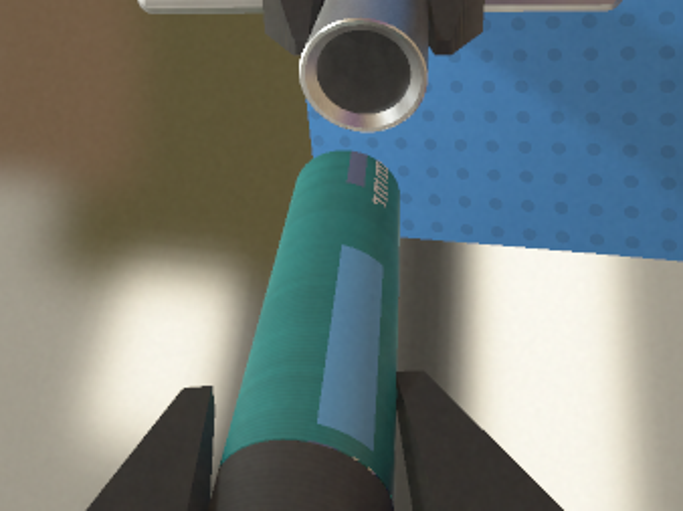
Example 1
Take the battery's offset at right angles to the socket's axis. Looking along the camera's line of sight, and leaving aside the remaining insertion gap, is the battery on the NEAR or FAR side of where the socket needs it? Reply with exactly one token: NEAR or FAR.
FAR
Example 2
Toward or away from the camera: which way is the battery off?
Away from the camera
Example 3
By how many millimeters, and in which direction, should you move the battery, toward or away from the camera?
11 mm toward the camera
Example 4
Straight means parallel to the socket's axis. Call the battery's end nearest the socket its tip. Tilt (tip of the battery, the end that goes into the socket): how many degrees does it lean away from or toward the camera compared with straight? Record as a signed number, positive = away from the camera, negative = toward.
1.7°
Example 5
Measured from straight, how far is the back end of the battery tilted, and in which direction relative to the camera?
1.7°, toward the camera
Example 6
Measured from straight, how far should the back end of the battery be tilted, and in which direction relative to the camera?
1.7°, away from the camera
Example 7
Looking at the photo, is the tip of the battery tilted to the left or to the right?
To the left.
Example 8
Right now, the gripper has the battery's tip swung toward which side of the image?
Left
